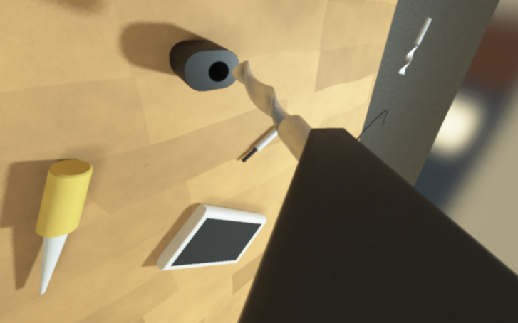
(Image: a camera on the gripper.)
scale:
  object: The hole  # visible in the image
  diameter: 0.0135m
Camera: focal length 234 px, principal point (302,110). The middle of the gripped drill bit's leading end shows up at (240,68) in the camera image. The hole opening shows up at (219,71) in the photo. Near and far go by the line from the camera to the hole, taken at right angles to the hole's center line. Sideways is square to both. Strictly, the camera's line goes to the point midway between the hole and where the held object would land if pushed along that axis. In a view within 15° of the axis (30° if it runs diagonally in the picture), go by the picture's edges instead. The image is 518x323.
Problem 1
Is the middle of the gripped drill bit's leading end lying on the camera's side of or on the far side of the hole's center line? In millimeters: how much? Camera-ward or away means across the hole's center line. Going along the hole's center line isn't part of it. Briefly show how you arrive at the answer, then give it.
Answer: Leading end at (240,68), hole at (219,71)
Gap along the axis ≈ 26.2 mm
Pushed straight in, it lands at (218,55)
Its miss has a component of 10.0 px towards the camera
Scale that way ≈ 1.53 px/mm
Offset = 10.0 / 1.53 = 6.5 mm
Answer: 6.5 mm to the camera's side
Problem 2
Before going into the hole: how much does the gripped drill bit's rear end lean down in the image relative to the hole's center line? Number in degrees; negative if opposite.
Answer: +11
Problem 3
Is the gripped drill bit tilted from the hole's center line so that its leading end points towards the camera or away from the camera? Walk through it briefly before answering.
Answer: If it were straight, the gripped drill bit would be seen about 35° from end-on
It's seen about 32° from end-on
Its rear end leans 35 - 32 = 3° towards the camera, so its leading end points away from the camera
Answer: away
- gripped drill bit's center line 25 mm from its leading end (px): (259,90)
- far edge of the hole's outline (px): (227,76)
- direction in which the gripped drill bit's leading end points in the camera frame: [-0.53, -0.54, 0.65]
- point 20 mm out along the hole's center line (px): (235,82)
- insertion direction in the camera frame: [-0.68, -0.41, 0.61]
